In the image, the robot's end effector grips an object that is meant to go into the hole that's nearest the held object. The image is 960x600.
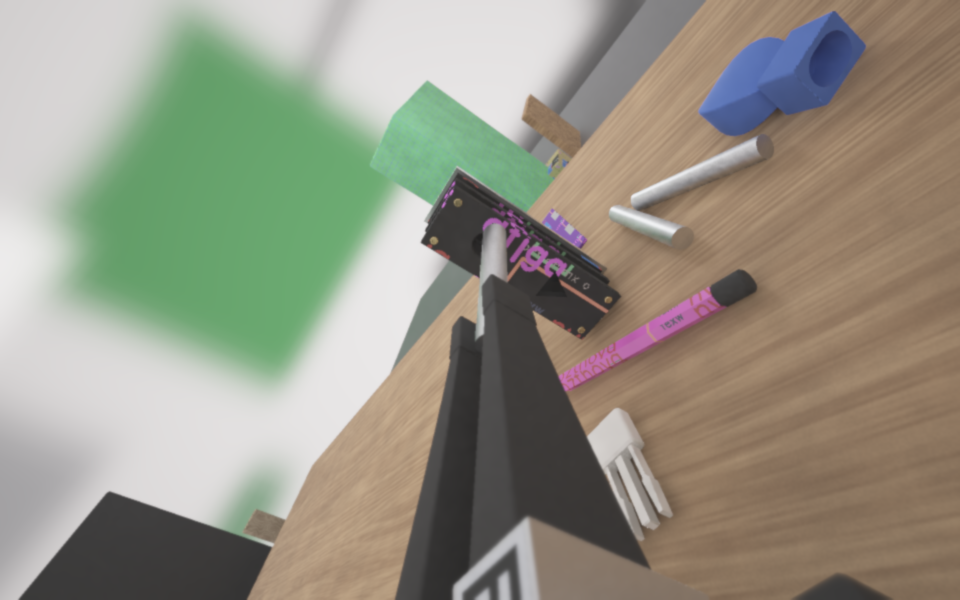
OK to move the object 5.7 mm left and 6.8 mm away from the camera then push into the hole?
Not yet. Tilt the object's back end 4 degrees right and 9 degrees towards the camera, pivoting on its tip. Then make that move, and guide it straight in.
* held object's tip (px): [494, 234]
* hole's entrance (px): [485, 245]
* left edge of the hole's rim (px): [472, 247]
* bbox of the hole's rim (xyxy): [472, 233, 497, 257]
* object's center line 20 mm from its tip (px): [494, 253]
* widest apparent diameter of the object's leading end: 23 px
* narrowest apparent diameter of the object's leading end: 21 px
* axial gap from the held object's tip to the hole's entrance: 3.7 mm
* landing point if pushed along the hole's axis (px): [494, 232]
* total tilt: 10 degrees
